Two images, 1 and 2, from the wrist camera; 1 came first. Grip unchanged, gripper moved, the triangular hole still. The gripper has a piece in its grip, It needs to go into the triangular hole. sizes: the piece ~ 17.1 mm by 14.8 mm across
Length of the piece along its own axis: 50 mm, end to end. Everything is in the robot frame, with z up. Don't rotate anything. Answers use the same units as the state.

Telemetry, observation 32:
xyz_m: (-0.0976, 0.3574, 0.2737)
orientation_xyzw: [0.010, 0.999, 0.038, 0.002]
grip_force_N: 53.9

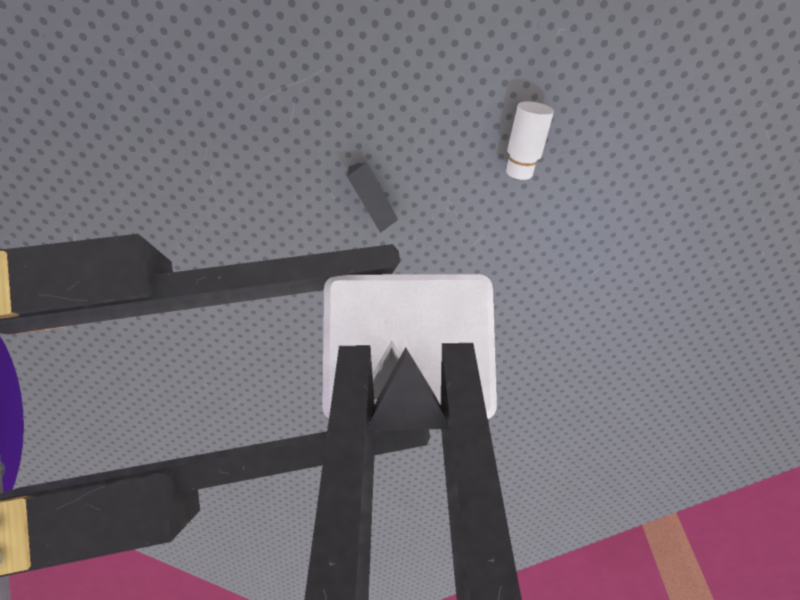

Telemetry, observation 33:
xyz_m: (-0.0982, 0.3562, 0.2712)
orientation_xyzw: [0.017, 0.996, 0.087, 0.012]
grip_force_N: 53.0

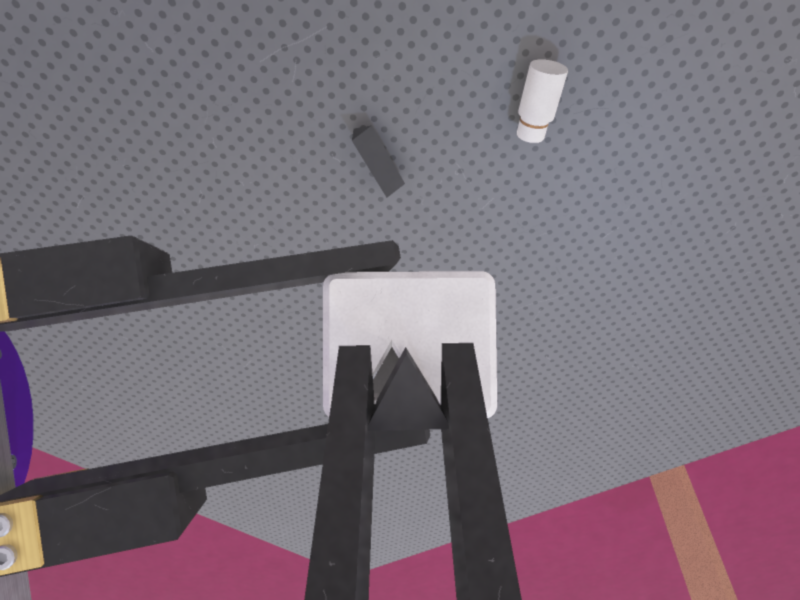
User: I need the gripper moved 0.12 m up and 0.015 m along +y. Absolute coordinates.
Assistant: (-0.0982, 0.3712, 0.3912)
